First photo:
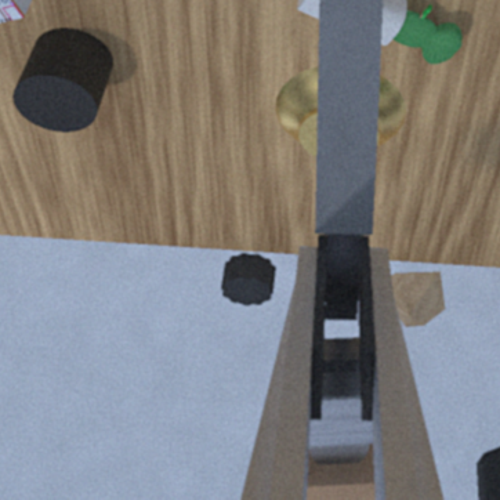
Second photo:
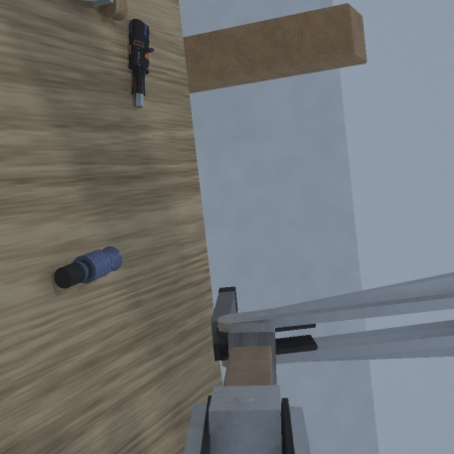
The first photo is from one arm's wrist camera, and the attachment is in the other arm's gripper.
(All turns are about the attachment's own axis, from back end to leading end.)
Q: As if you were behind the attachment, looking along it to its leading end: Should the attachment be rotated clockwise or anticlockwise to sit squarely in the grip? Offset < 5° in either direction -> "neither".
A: neither
